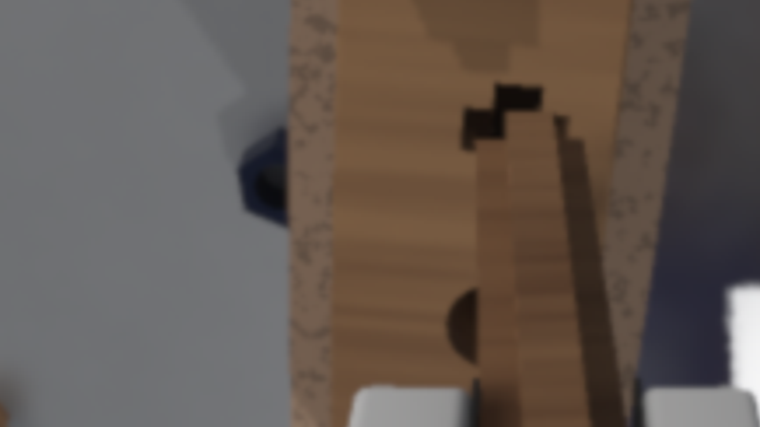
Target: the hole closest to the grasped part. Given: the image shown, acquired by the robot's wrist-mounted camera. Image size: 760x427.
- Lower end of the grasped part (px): (529, 159)
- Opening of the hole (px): (514, 133)
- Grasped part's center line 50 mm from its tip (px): (549, 400)
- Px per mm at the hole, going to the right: 7.6
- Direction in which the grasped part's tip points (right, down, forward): [-0.05, -0.54, 0.84]
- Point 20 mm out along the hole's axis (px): (509, 206)
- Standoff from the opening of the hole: 10 mm
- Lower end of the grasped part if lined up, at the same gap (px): (512, 169)
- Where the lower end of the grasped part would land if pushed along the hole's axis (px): (531, 124)
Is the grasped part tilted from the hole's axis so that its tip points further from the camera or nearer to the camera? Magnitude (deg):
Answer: 0°
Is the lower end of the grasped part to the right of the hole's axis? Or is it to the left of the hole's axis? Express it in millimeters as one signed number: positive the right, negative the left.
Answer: 2
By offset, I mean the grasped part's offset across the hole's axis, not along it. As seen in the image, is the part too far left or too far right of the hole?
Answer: Too far right
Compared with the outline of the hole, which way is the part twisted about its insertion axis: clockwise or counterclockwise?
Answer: It's twisted counterclockwise.
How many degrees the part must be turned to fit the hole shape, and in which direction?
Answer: 5° clockwise
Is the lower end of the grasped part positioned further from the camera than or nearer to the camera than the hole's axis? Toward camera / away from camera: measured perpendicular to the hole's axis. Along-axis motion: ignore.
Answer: Nearer
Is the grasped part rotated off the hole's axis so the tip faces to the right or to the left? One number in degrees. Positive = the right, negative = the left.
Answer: -3
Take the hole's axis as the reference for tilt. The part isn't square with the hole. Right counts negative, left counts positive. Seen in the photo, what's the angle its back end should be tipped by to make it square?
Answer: 3°
